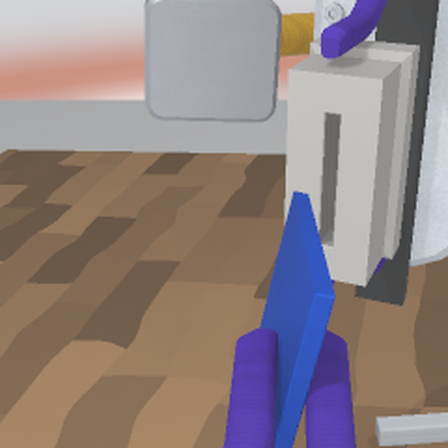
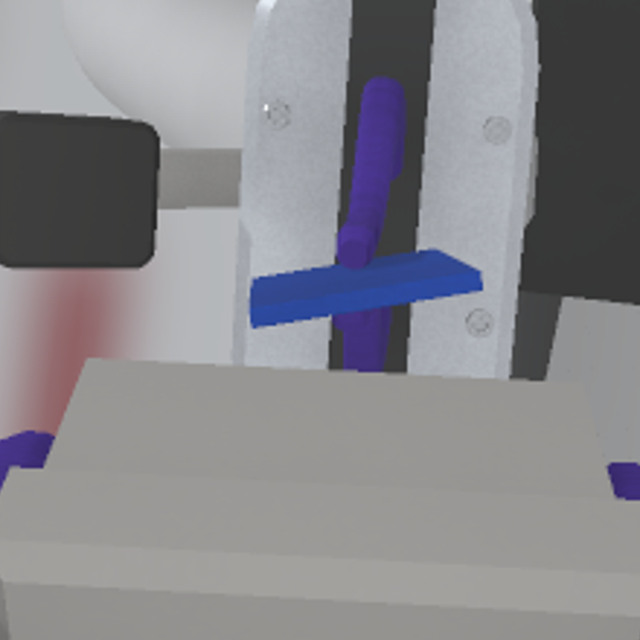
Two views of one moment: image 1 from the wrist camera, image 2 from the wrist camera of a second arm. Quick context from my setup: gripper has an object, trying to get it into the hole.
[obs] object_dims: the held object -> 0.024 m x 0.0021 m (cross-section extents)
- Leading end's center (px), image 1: [281, 269]
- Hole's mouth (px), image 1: [328, 182]
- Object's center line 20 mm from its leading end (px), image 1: [289, 339]
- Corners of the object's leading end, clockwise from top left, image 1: [293, 190], [308, 193], [270, 342], [256, 340]
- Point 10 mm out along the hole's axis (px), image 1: [310, 203]
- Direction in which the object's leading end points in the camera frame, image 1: [-0.05, -0.38, 0.92]
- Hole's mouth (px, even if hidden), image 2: [329, 454]
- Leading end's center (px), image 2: [366, 299]
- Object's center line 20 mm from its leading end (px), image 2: [351, 280]
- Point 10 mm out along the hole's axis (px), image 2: [333, 384]
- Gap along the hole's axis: 28 mm
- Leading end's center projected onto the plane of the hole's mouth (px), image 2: [365, 472]
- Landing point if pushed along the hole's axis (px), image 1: [337, 200]
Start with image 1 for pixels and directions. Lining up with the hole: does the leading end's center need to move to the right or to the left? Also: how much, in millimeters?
2 mm left
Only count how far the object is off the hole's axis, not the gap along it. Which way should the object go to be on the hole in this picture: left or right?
left
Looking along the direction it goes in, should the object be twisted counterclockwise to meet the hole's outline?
Yes.
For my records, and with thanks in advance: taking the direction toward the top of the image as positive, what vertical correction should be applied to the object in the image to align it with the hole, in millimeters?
+3 mm
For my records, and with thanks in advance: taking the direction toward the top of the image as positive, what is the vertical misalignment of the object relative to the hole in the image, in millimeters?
-3 mm
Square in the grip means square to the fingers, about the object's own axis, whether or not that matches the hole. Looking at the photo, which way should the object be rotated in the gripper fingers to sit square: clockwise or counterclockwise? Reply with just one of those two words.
counterclockwise
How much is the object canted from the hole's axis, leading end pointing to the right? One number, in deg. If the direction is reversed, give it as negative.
-23
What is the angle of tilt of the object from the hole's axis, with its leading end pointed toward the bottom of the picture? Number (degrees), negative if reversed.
3
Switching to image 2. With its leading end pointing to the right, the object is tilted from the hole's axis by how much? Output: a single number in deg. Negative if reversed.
4
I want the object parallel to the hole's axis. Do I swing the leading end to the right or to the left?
Left
